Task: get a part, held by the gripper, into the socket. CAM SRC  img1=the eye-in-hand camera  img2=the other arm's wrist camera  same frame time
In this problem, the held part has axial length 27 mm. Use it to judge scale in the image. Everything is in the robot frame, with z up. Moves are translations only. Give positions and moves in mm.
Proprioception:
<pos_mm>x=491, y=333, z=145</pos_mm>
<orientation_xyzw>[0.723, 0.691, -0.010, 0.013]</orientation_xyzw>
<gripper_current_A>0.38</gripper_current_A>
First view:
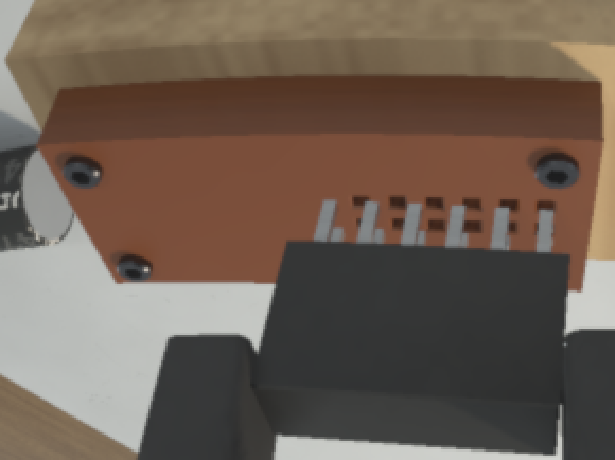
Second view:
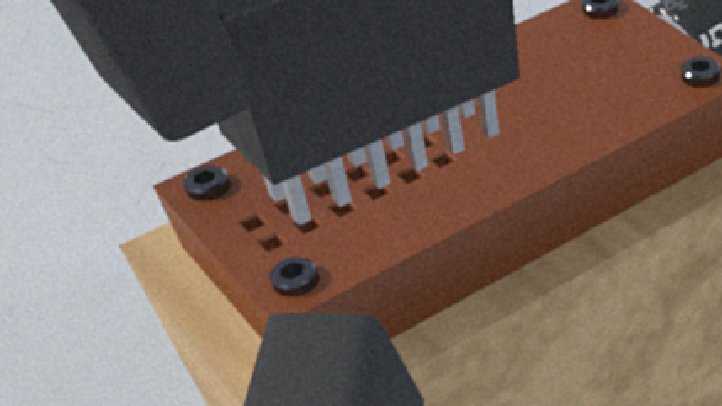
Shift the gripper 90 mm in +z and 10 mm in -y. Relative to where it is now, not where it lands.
x=0, y=-10, z=90
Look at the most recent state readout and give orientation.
[0.723, 0.691, -0.010, 0.013]
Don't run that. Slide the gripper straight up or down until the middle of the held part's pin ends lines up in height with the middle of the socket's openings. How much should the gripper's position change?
x=0, y=0, z=-13
